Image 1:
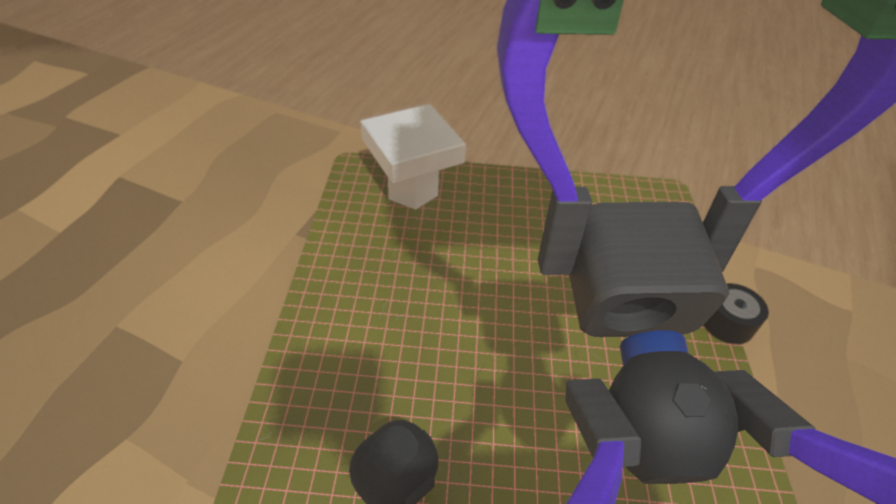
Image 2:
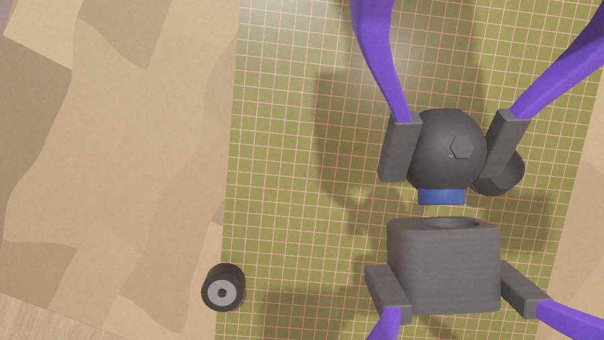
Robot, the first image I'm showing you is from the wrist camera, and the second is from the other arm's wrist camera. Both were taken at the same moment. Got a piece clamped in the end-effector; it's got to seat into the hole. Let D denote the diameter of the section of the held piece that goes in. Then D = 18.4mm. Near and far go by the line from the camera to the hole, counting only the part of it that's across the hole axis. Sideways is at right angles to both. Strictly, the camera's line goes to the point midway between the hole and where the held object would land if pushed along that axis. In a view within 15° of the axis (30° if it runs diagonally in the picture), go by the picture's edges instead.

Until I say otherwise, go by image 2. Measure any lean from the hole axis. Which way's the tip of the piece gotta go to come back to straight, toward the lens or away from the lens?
Away

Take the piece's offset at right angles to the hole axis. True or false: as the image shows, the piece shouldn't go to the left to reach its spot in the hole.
True

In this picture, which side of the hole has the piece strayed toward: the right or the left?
It has strayed toward the left.

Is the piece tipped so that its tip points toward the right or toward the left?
Its tip points toward the right.

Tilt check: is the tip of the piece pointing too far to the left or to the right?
right

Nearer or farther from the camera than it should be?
farther
